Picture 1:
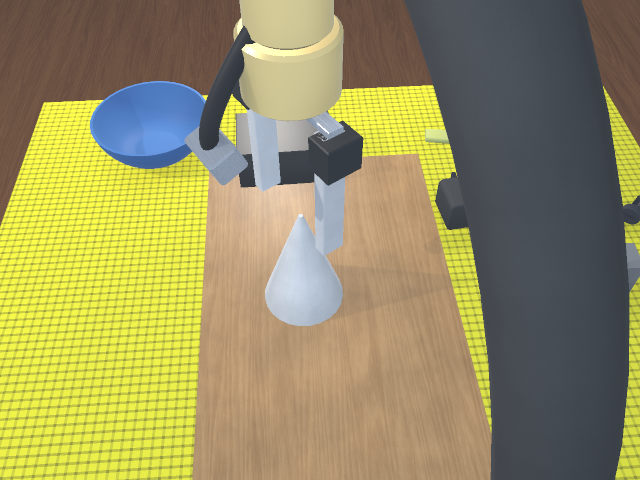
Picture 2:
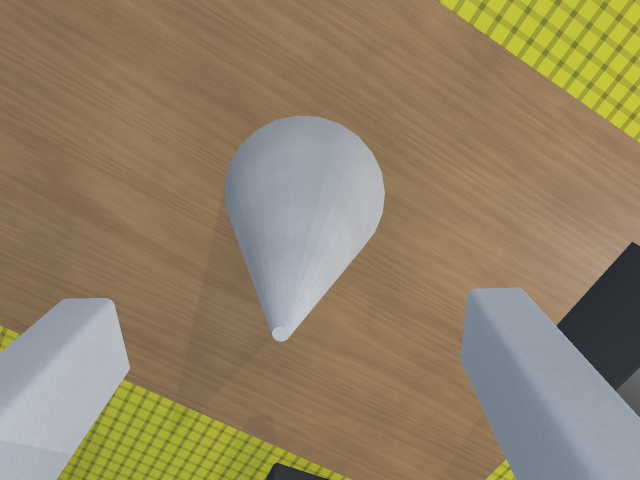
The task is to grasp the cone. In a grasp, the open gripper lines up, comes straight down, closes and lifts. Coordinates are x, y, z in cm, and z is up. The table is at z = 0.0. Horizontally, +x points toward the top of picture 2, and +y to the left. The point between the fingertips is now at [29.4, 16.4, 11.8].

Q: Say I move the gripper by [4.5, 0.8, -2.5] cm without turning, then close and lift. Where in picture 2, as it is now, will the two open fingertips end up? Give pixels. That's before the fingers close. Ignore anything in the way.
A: [105, 125] and [422, 113]

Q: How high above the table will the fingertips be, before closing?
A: 9.3 cm

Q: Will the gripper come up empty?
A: Yes
